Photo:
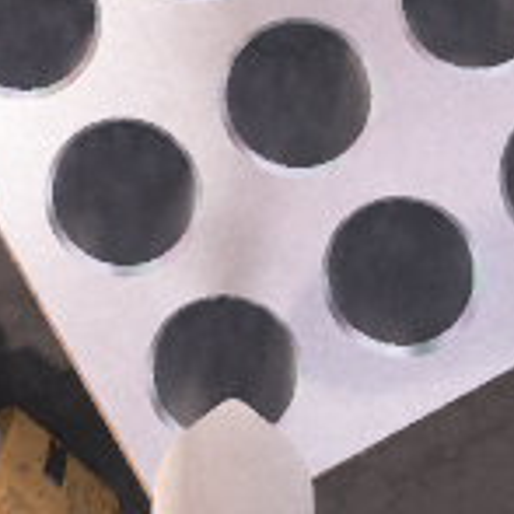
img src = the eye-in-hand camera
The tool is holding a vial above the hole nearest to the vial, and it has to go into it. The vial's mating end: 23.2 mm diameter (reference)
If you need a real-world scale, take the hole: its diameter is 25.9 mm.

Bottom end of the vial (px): [233, 417]
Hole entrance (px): [225, 374]
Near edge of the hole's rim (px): [224, 301]
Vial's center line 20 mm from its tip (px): [233, 495]
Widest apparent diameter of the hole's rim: 148 px
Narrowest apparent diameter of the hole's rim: 143 px
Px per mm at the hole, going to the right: 5.7
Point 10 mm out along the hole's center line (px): [225, 411]
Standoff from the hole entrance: 16 mm
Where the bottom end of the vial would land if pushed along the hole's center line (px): [232, 360]
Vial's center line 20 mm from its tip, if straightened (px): [234, 508]
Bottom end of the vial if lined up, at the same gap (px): [225, 433]
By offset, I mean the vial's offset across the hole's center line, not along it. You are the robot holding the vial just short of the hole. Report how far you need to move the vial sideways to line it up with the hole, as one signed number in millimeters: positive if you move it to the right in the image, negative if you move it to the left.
-1 mm
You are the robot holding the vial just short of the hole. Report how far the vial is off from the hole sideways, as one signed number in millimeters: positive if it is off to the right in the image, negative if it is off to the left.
+1 mm
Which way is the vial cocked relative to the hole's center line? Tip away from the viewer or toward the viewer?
Away
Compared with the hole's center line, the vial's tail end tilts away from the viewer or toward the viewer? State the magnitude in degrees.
Toward, 5.3 deg
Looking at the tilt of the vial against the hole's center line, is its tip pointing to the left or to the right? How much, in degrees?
Right, 0.1 deg
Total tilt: 5.3 deg
